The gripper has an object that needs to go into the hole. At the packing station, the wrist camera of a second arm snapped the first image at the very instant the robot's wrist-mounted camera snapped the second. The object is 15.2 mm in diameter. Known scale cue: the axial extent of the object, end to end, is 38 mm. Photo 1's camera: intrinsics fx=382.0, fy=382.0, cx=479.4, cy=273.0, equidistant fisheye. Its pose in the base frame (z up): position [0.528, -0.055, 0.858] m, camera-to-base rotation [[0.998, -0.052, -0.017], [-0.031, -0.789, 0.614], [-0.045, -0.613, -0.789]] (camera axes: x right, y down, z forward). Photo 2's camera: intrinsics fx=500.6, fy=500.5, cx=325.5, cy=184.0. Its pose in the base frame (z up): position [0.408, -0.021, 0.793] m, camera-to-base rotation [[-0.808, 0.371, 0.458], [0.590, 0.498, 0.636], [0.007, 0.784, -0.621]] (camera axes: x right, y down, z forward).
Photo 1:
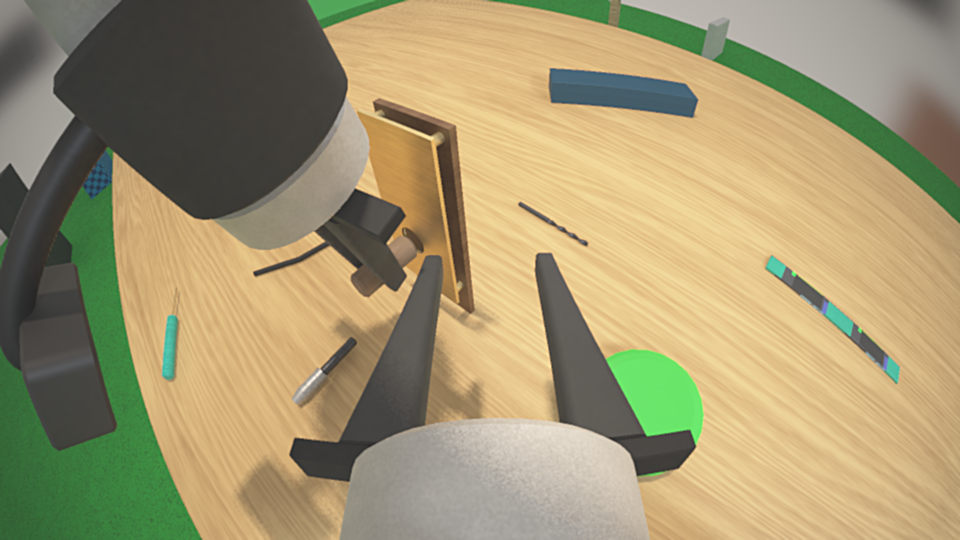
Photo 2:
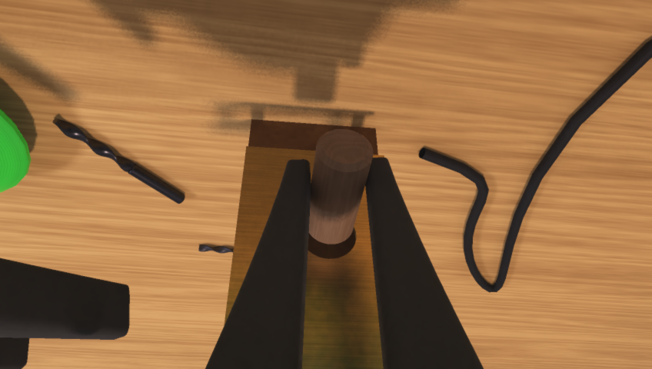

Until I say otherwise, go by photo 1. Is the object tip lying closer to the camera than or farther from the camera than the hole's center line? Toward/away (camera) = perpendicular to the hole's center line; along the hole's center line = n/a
Farther

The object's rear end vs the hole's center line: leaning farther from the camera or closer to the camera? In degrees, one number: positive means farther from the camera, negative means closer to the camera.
0
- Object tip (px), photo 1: (409, 245)
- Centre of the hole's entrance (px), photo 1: (412, 240)
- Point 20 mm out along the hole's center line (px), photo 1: (386, 262)
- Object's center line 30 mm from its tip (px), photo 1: (369, 278)
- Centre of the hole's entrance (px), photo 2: (328, 234)
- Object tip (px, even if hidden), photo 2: (329, 226)
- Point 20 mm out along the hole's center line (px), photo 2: (335, 197)
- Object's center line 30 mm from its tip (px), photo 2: (341, 165)
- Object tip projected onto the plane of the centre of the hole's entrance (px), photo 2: (328, 231)
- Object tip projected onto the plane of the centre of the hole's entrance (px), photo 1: (413, 242)

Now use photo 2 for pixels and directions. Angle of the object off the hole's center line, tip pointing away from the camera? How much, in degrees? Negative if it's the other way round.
0

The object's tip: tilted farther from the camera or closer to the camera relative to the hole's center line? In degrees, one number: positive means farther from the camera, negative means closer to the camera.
0
